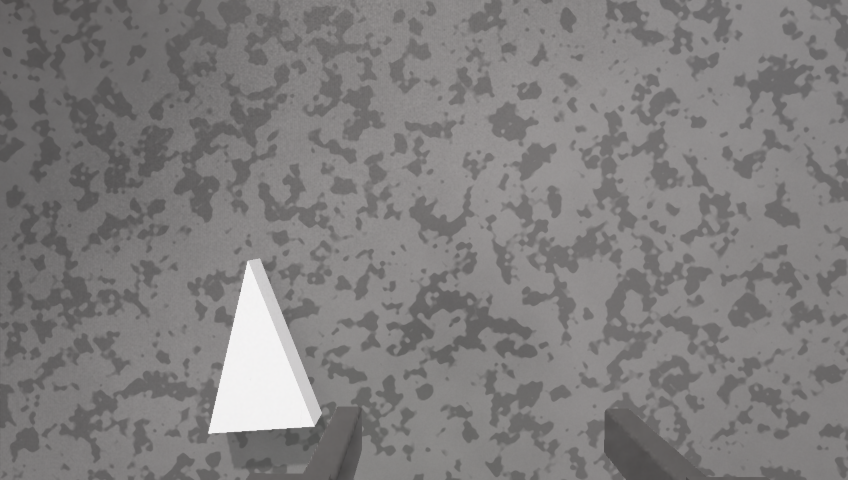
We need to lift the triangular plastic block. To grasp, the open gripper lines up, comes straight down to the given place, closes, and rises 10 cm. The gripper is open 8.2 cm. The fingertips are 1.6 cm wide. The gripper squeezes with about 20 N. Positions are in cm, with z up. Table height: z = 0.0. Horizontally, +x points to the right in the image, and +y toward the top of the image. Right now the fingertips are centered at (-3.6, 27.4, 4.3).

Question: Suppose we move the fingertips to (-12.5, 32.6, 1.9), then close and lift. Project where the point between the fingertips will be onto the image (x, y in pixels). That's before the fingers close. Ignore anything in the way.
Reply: (251, 269)

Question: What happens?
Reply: A finger catches its edge, and pushes it aside.

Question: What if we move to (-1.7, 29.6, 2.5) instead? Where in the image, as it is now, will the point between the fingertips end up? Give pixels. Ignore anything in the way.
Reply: (525, 348)
